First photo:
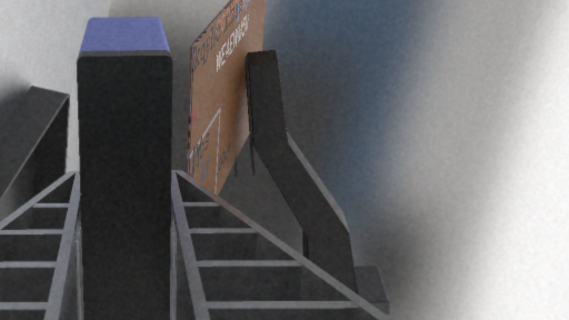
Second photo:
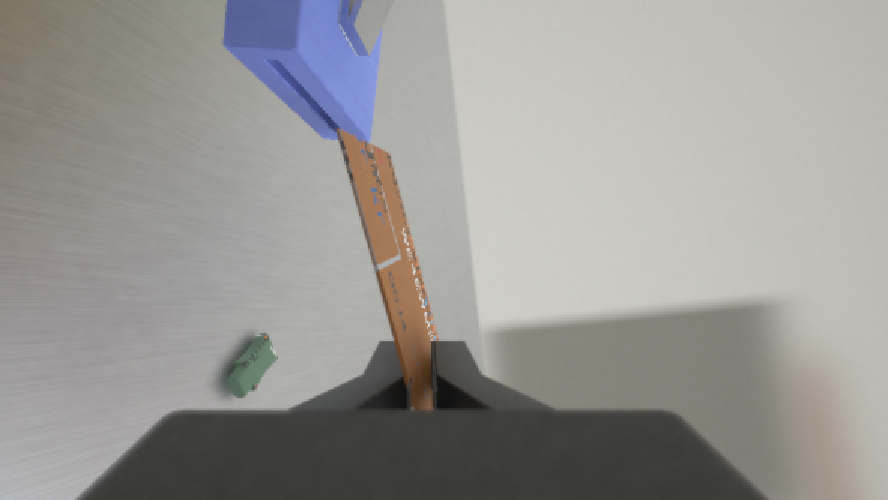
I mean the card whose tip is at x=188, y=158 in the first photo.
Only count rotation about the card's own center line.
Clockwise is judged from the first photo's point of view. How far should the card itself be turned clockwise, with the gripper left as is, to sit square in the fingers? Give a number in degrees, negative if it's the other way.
-8

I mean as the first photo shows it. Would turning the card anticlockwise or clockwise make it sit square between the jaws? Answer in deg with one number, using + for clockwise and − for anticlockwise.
-8

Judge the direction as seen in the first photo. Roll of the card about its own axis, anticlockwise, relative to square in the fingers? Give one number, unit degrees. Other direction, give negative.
-8
